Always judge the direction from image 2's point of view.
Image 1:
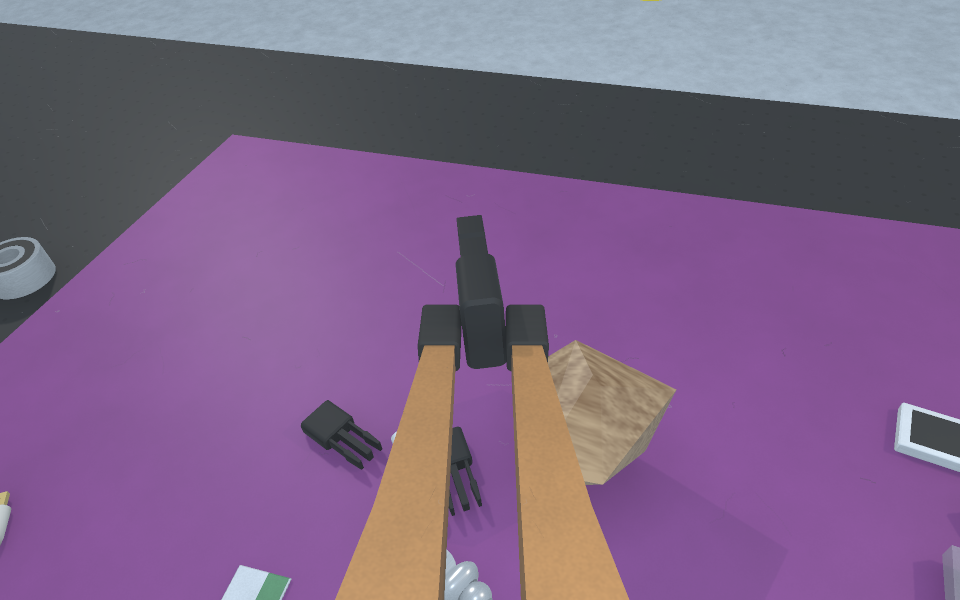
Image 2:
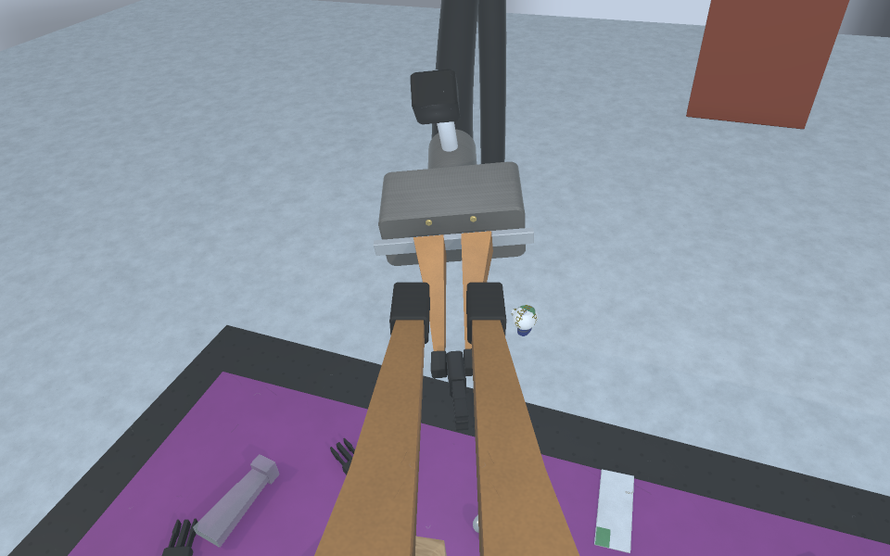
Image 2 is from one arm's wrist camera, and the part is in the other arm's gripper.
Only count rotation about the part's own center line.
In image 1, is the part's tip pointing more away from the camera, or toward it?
Away
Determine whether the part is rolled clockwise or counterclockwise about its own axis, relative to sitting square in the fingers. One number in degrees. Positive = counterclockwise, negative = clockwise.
-4.6
